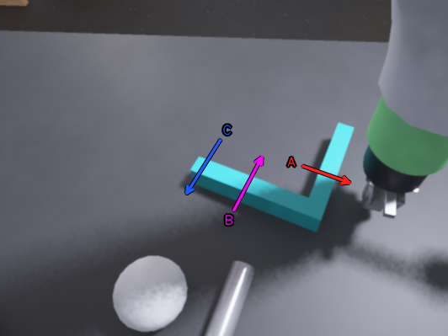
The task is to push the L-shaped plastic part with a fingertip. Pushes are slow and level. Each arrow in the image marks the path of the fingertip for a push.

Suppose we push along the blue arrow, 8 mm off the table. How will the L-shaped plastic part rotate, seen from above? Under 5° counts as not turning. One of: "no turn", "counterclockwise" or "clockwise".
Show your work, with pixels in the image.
The push goes from (220, 140) to (186, 193).
In the image, it goes mostly down.
The center of mass is at (289, 182).
The push's line passes left of the center of mass.
Pushing down, left of the center of mass, turns it counterclockwise.
Answer: counterclockwise
